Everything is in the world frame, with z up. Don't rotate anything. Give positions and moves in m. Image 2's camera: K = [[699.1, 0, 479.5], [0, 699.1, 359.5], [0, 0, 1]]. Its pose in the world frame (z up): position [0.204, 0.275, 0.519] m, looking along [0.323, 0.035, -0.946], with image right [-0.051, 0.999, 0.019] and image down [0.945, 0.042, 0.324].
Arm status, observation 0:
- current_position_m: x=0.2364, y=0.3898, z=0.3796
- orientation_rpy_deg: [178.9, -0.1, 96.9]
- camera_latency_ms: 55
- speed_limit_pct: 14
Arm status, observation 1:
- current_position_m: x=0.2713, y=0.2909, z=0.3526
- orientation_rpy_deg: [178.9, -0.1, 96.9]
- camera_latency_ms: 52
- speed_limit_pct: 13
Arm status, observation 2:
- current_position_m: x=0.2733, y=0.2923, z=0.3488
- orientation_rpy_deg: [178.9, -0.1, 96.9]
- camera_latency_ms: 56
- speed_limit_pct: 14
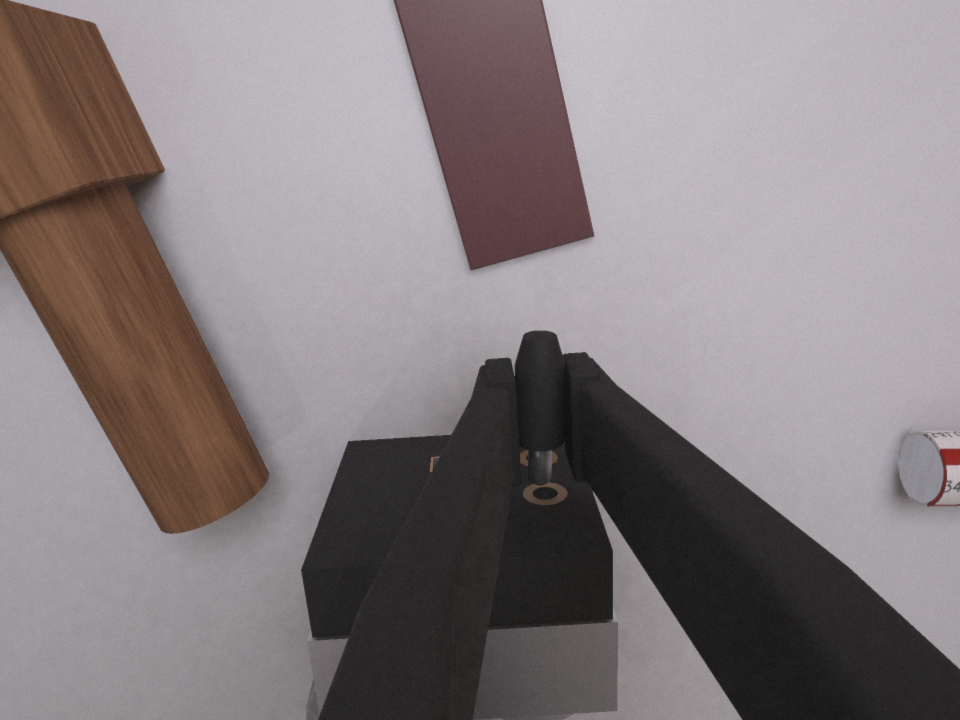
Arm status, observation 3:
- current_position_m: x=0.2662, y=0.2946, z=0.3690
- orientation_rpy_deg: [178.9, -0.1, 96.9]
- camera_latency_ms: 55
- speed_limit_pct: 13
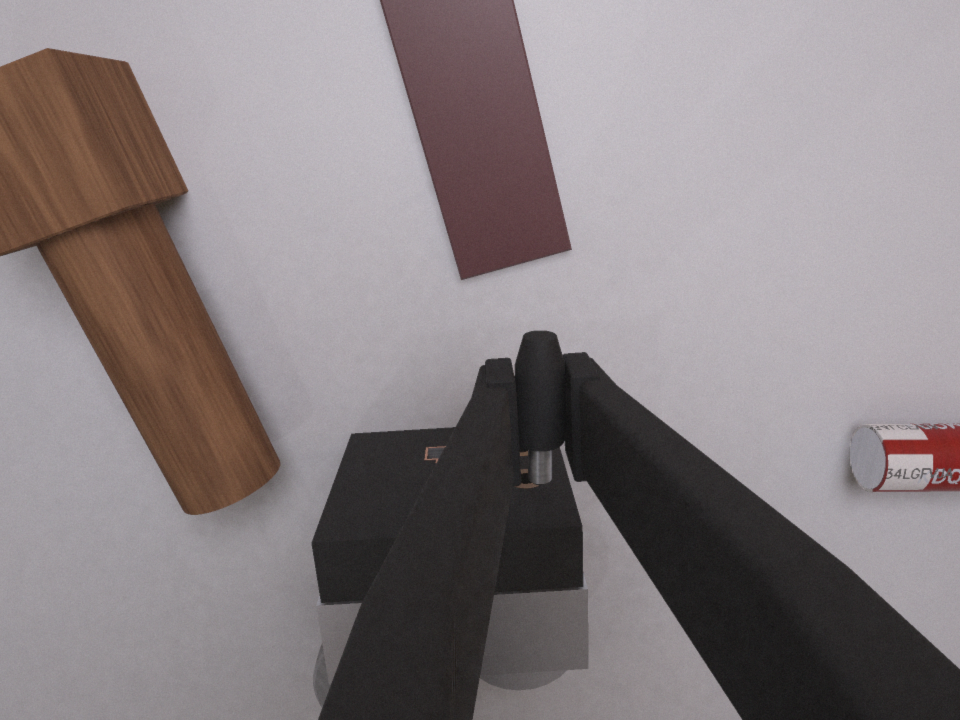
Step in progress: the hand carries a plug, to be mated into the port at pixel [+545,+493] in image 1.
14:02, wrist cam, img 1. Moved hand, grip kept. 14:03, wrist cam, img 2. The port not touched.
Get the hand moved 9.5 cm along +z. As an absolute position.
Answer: x=0.2662, y=0.2946, z=0.4640
